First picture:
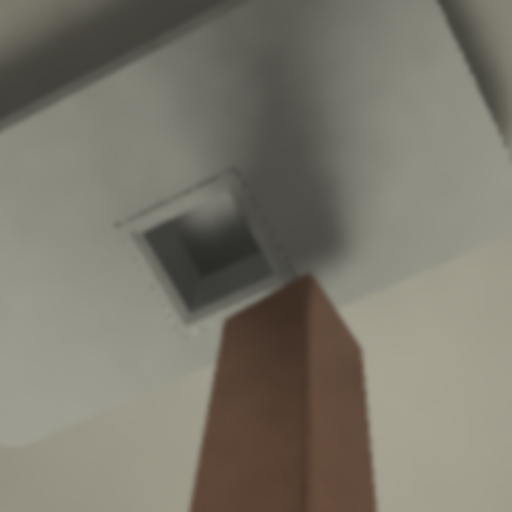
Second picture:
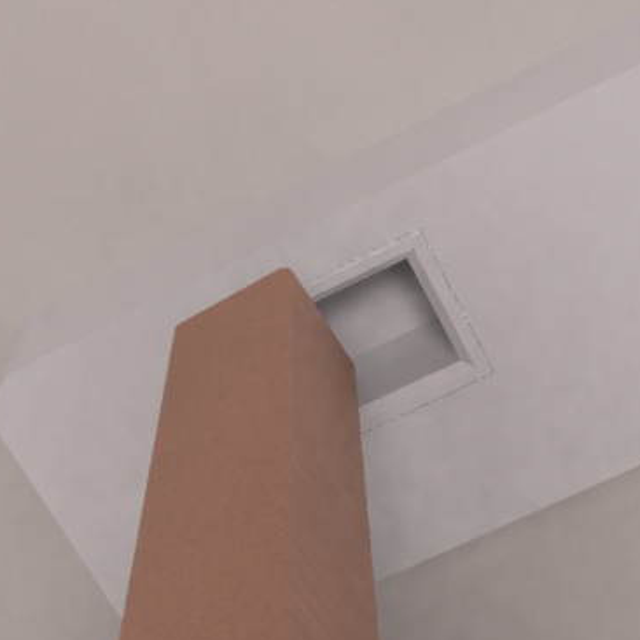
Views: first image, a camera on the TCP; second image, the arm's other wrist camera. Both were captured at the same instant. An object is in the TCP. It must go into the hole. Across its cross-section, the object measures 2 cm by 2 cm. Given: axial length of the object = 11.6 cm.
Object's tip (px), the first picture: (293, 337)
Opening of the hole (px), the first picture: (207, 256)
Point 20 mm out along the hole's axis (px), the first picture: (192, 298)
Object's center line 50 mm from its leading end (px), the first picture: (286, 490)
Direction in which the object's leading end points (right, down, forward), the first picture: [0.04, -0.35, 0.94]
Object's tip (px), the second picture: (264, 349)
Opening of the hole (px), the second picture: (378, 341)
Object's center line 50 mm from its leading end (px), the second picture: (256, 550)
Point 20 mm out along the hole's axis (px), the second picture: (392, 399)
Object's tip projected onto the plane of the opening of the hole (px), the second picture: (261, 297)
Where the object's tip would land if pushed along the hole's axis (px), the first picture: (298, 294)
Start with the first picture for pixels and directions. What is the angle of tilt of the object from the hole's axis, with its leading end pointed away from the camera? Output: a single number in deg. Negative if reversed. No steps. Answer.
1
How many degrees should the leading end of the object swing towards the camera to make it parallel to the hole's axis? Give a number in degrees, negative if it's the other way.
1
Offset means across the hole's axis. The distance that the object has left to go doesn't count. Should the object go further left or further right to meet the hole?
left
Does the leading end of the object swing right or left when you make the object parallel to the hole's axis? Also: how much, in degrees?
Right, 2 degrees
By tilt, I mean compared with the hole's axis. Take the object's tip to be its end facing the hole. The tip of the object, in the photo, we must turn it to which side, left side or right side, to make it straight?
right
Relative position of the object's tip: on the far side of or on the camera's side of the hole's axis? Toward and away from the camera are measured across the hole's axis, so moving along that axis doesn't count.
Far side
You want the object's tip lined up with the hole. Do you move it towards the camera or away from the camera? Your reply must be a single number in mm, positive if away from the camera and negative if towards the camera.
-3.5
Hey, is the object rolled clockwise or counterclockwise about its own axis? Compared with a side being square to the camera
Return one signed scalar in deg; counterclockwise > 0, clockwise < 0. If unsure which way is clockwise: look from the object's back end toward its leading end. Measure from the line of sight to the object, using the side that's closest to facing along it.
34
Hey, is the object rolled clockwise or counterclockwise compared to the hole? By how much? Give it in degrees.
Counterclockwise, 4 degrees
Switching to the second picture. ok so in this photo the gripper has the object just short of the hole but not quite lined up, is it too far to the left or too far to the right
too far to the left
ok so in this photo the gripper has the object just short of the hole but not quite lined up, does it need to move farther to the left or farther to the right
farther to the right
